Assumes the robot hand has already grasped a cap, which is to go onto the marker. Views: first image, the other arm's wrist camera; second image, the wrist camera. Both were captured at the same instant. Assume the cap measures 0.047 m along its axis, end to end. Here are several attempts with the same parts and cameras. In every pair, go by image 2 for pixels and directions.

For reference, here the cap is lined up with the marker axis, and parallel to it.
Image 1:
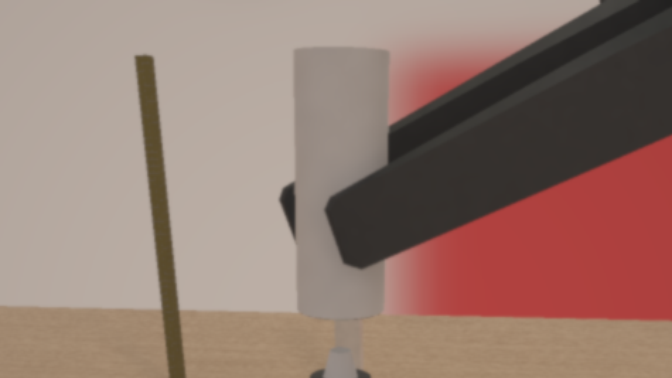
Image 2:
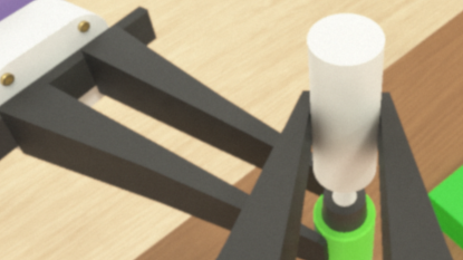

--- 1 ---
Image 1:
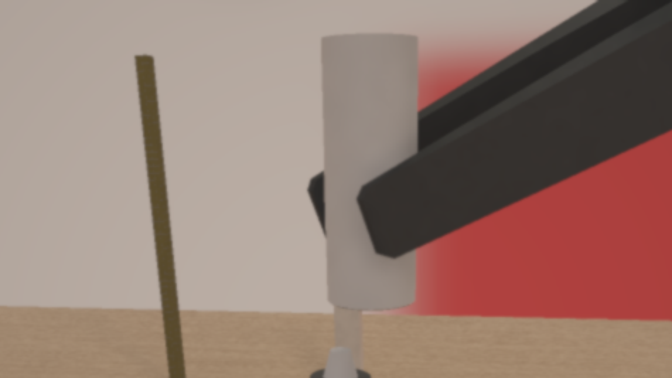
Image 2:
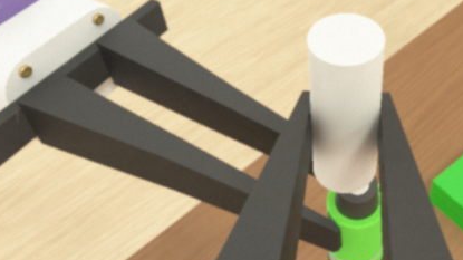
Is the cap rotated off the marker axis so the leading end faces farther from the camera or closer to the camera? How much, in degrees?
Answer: closer, 1 degree

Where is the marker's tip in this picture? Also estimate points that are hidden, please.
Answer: [357, 173]

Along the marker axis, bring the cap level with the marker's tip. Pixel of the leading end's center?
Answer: [344, 187]

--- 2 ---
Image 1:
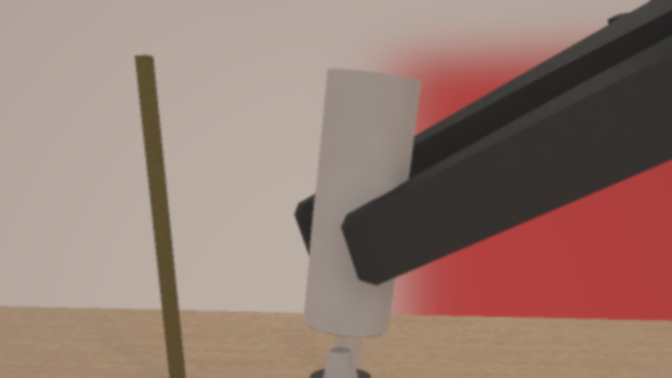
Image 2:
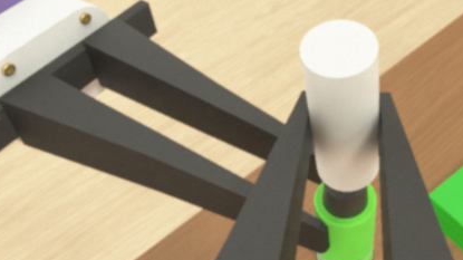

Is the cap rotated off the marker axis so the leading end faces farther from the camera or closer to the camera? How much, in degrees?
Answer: farther, 5 degrees

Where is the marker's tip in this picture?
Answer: [345, 169]

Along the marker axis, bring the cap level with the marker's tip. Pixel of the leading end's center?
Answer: [348, 174]

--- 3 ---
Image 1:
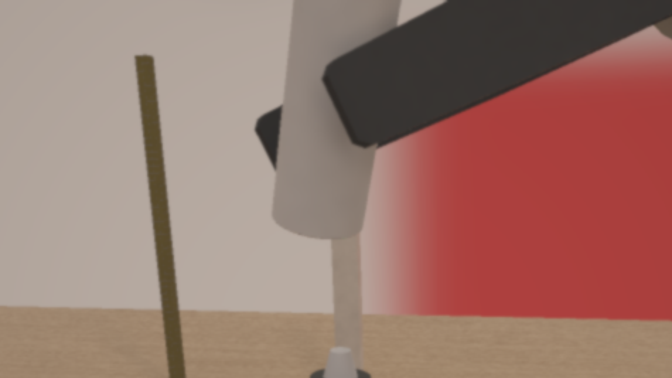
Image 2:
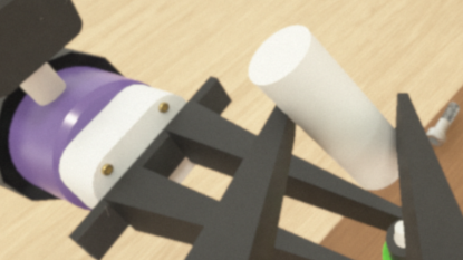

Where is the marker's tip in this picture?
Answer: [401, 227]

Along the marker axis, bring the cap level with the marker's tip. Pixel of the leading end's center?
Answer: [401, 212]
